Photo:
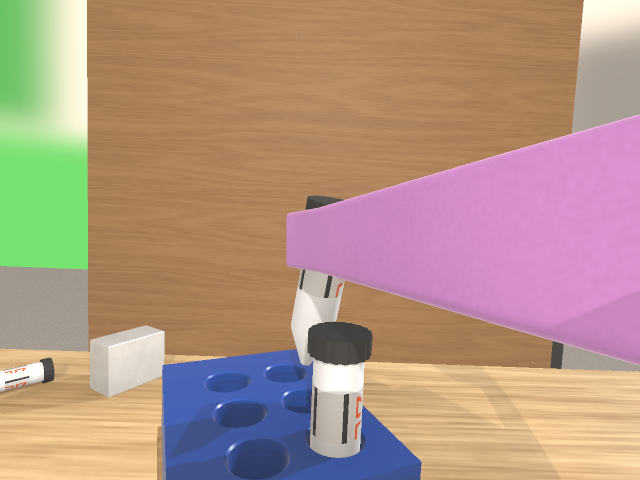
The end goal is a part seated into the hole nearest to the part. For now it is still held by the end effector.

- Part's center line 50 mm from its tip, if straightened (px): [311, 225]
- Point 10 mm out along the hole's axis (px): [307, 373]
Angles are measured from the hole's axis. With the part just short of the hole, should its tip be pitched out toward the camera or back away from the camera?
Out toward the camera
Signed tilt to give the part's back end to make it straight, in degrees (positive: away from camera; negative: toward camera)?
+11°
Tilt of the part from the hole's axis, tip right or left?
Left
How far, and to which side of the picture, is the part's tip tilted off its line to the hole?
8° to the left
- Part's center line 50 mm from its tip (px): [331, 230]
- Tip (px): [305, 362]
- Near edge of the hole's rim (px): [305, 412]
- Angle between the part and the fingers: 72°
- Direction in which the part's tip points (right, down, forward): [-0.18, 0.95, 0.25]
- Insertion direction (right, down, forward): [-0.04, 1.00, 0.07]
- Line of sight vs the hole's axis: 62°
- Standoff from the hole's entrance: 14.0 mm
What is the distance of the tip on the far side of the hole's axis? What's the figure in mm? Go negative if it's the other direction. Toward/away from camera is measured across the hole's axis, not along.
0.2
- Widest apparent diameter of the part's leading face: 11 px
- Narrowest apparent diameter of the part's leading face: 6 px
